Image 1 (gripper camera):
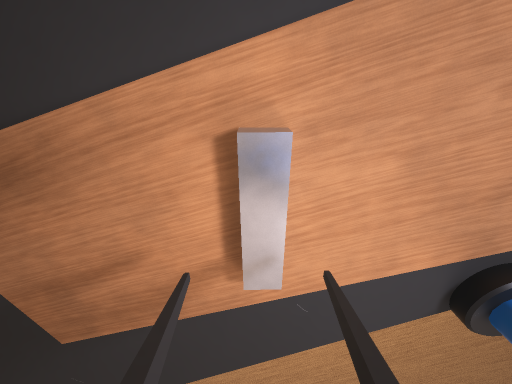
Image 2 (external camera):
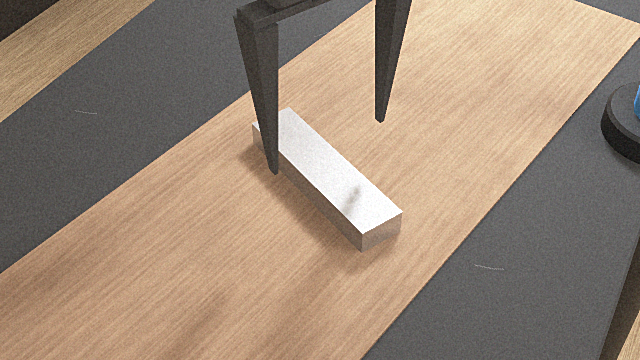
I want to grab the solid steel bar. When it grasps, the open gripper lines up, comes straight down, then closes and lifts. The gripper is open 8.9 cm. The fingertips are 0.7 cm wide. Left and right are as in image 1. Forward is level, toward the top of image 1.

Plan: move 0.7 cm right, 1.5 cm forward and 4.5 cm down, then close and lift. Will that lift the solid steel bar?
Yes
